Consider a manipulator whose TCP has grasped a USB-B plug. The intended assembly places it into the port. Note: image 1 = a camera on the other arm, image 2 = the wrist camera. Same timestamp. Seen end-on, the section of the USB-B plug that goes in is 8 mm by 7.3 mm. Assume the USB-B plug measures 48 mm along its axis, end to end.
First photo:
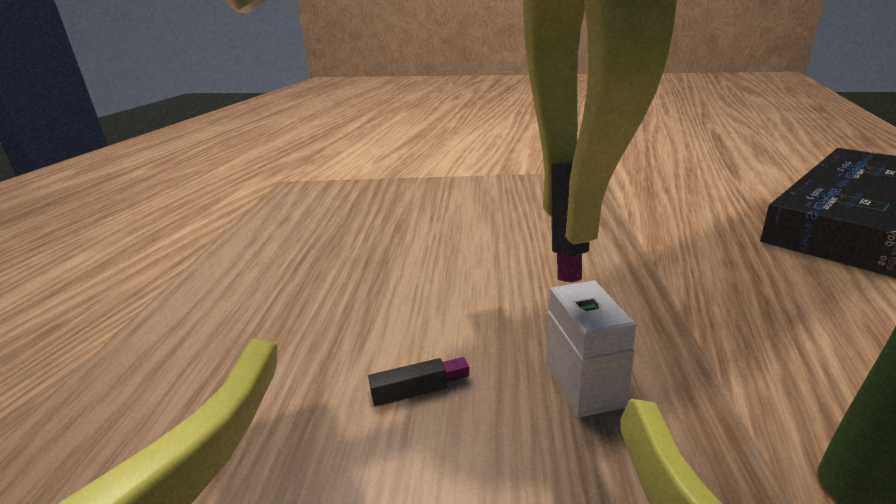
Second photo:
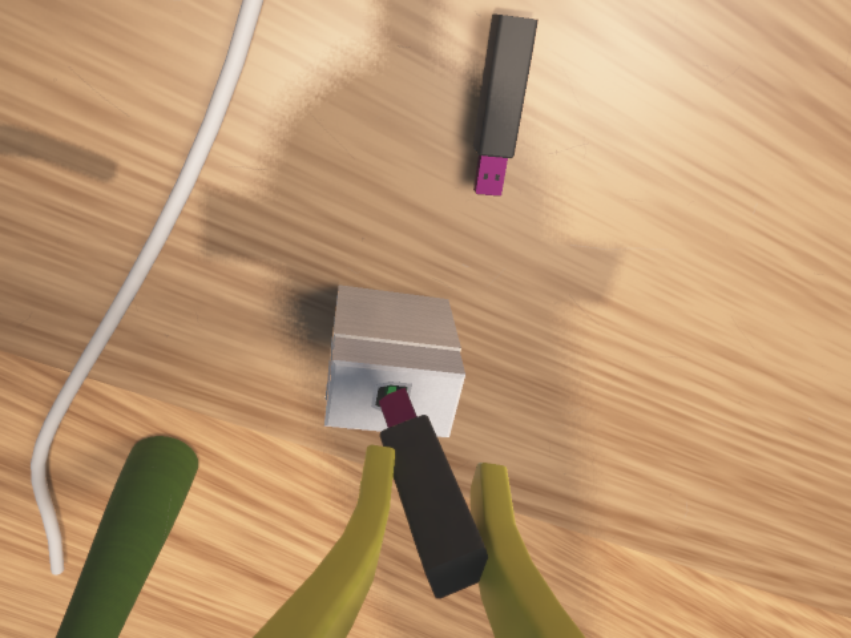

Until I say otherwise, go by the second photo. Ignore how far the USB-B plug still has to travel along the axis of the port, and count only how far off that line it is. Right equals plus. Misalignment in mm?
1.0 mm
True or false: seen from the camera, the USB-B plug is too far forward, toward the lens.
True
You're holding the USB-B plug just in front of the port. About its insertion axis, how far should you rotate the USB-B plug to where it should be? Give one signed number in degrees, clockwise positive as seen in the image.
+25°
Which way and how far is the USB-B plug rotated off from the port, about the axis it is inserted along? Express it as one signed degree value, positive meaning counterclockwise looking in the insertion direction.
+25°
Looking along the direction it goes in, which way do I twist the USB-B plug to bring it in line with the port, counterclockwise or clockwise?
Twist it 25° clockwise.
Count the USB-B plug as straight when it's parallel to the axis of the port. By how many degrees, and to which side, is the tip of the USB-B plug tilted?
12° to the left
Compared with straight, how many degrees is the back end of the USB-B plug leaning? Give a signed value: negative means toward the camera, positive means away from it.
+5°
